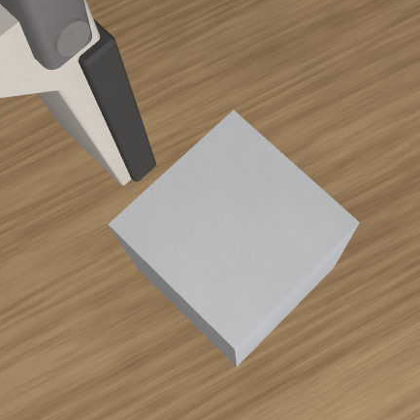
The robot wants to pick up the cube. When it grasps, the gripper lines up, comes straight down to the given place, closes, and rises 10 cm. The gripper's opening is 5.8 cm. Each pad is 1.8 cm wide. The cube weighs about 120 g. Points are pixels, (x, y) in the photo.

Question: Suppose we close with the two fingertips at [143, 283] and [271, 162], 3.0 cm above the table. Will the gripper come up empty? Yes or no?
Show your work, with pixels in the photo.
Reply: Way in: clear.
The fingers overlap it by 2.1 cm from their tips.
Width at the pads: 5.0 cm
Once gripped, the pads press on it head-on.
Weight: about 120 g
Center of mass: [235, 248], 1.1 cm horizontally from the middle of where it's gripped
The pads can hold that.
Answer: No
